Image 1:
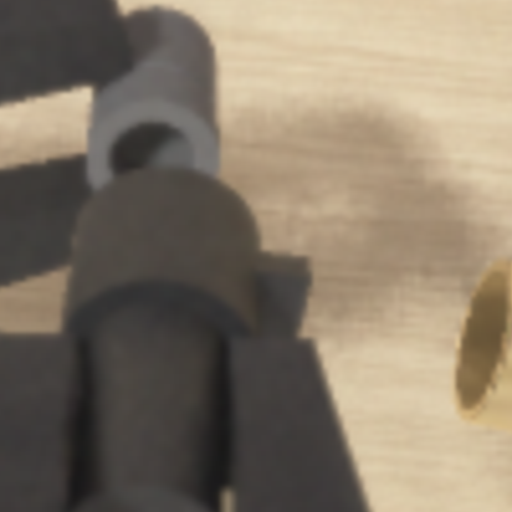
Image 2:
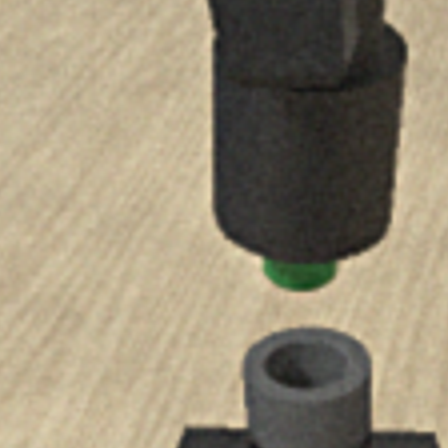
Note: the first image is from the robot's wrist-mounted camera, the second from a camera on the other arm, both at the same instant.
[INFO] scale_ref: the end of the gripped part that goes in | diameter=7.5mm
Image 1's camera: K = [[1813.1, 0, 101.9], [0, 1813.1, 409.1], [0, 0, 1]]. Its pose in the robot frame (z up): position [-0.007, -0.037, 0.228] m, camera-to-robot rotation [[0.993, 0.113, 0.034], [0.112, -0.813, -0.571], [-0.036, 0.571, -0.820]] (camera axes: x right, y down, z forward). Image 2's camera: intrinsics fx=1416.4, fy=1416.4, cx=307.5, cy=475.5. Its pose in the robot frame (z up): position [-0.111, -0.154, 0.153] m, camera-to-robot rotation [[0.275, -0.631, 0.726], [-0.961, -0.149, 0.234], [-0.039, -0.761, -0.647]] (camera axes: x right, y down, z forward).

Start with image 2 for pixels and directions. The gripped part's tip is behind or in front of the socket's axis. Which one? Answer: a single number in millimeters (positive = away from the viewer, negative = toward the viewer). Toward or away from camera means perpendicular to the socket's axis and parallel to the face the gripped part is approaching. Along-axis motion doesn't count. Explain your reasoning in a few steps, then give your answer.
Image 2: tip at (299, 270), socket at (306, 363)
Image 1: tip at (170, 204), socket at (152, 161)
Let g be the gap along the axis, d the offset away from image 2's camera, and s the offset to the right in image 2
s ≈ -0.3 mm
In image 2 it looks 9.1 mm out along the axis: 0.81 g + 0.59 d = 9.1
In image 1 it looks 1.7 mm across the axis (right is positive): 0.98 d + 0.2 s = 1.7
Solving: g = 9.9 mm, d = 1.8 mm
So: 1.8
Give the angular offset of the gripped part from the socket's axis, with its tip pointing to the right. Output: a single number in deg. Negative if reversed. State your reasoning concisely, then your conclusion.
Tip at (299, 270)
10 mm back along its center line: (304, 182)
If it were straight, that would be at (296, 180)
The difference has a component of 7.5 px to the right
At about 10.64 px/mm, that's 7.5 / 10.64 = 0.7 mm
Its tail end leans asin(0.7 / 10) = 4° that way, so its tip points to the left
So: -4
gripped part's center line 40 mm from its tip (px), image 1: (147, 492)
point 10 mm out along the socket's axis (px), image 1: (151, 211)
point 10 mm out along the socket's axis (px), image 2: (303, 279)
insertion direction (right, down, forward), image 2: [0.03, 0.76, 0.65]
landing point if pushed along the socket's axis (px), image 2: (303, 352)
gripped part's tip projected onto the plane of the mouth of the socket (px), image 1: (170, 156)
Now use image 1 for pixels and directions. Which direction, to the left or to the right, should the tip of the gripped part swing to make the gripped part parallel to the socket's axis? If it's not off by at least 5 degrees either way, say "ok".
ok
